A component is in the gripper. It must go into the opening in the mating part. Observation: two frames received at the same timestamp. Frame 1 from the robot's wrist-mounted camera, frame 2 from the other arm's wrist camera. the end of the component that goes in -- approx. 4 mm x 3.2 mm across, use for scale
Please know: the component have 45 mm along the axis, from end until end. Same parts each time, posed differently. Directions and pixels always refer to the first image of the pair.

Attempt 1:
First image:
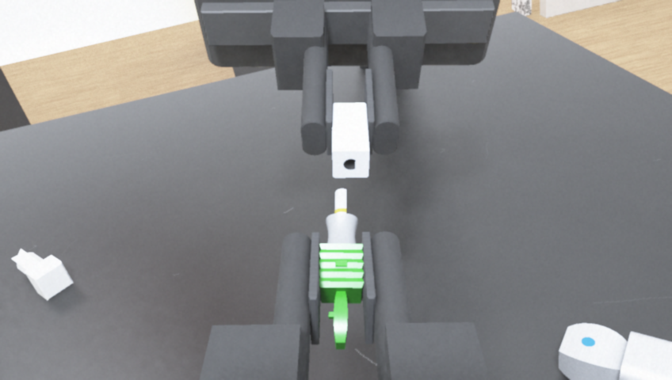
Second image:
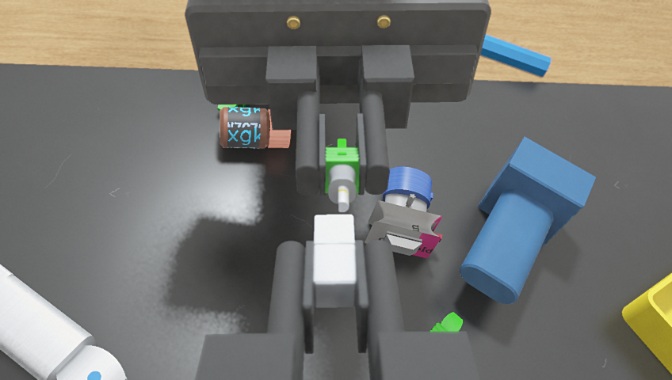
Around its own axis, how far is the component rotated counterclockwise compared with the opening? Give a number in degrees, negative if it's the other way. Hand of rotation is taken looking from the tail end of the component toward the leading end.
0

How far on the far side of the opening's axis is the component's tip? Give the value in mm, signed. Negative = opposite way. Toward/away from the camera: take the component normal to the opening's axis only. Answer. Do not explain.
1.3
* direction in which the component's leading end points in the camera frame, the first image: [0.02, -0.85, 0.53]

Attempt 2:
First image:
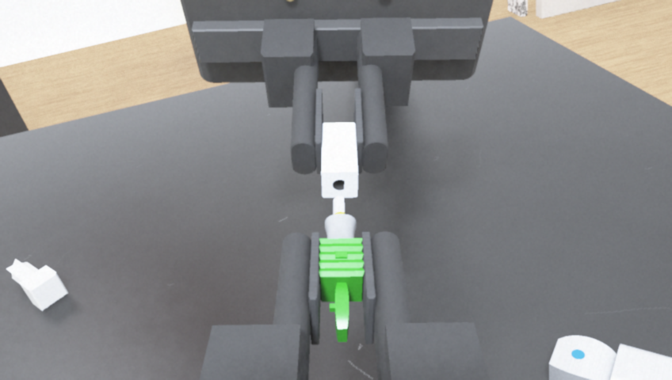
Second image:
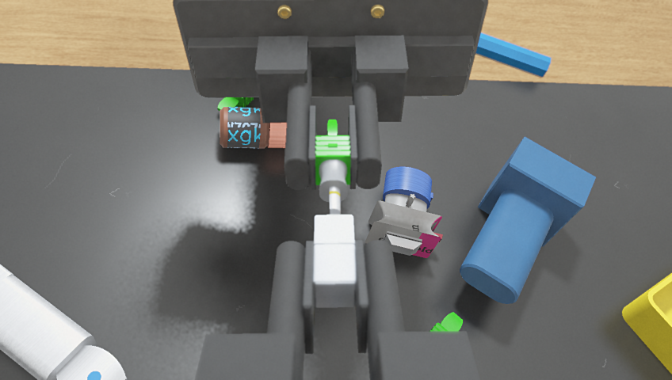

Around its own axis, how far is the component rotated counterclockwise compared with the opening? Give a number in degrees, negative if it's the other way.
0

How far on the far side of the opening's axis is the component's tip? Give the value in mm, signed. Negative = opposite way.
0.0
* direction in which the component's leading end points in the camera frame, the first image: [-0.01, -0.71, 0.71]

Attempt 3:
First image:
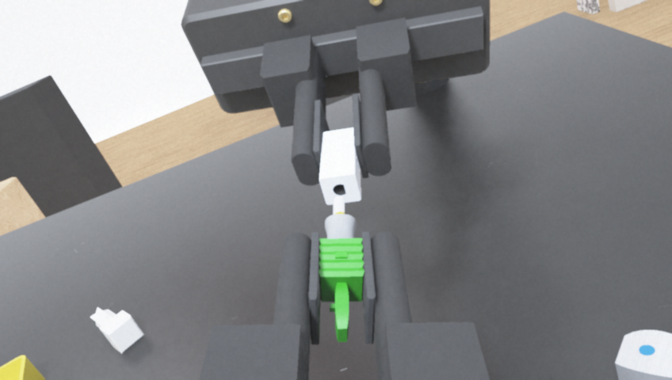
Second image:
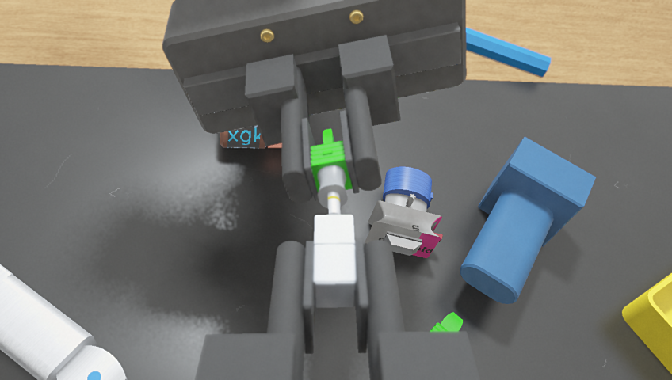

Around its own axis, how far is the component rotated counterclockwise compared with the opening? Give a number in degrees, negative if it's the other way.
-11

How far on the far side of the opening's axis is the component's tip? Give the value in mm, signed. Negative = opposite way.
0.0
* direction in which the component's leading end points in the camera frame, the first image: [-0.01, -0.71, 0.71]

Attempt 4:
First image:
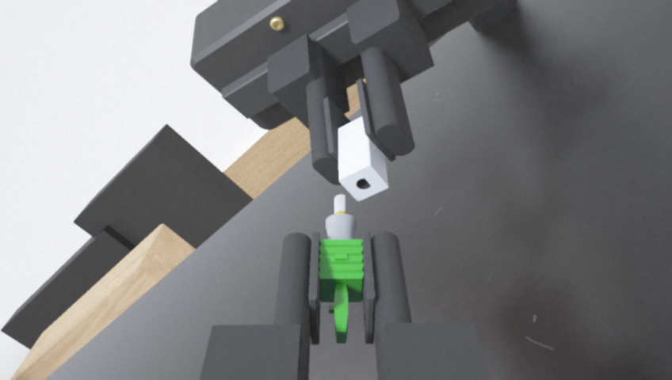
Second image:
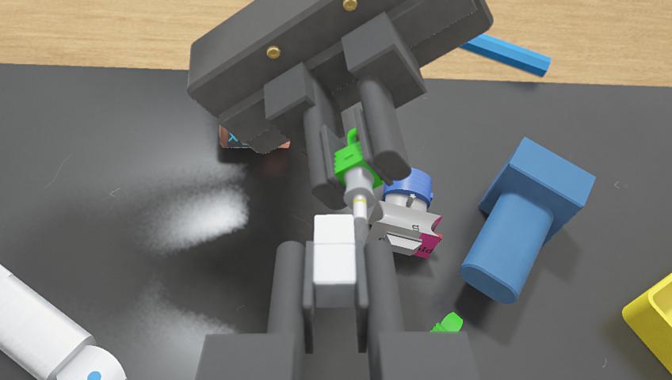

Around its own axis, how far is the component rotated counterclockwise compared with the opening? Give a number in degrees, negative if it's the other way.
-33

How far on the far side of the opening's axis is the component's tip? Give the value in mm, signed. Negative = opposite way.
3.4
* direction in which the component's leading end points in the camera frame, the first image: [0.01, -0.74, 0.68]

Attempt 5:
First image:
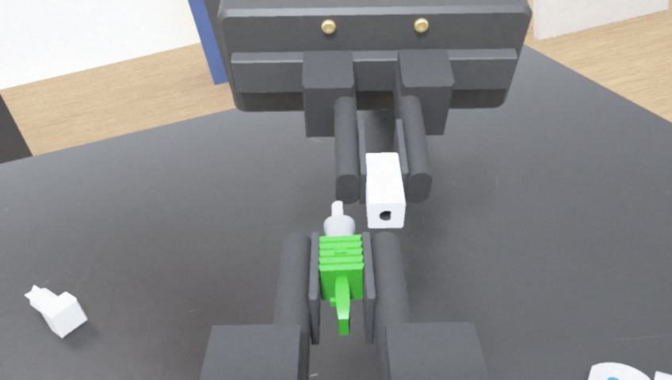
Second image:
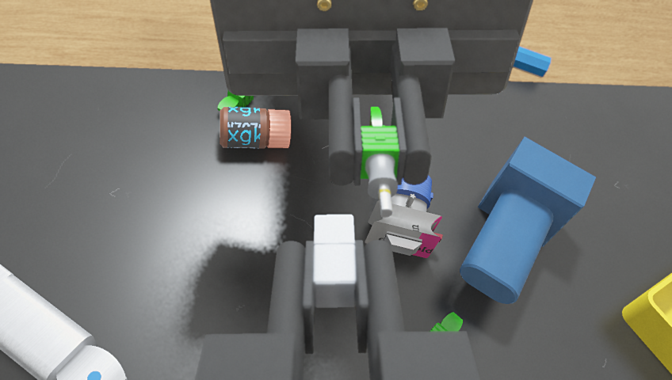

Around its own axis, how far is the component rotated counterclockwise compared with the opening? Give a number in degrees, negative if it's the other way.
2

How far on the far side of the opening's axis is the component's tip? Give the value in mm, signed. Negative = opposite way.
-6.3
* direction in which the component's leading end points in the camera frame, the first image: [-0.03, -0.61, 0.79]

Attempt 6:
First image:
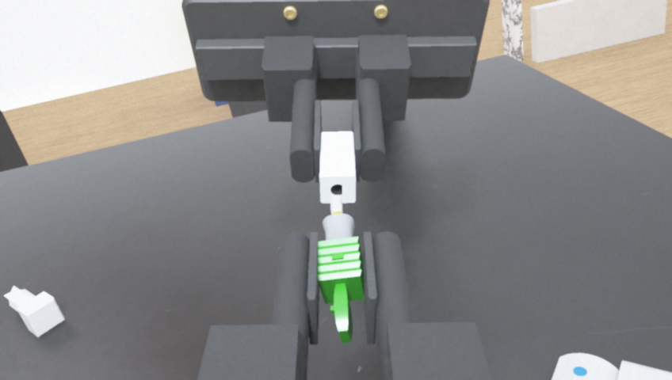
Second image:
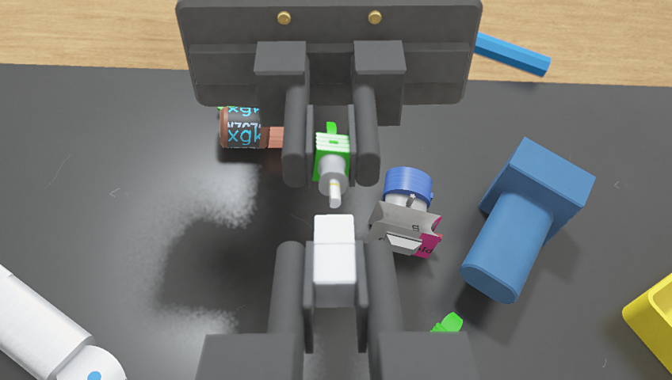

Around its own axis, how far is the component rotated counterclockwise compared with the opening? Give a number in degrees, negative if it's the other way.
8

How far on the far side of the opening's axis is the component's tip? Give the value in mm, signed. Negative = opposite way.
-2.9
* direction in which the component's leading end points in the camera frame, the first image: [-0.04, -0.73, 0.69]
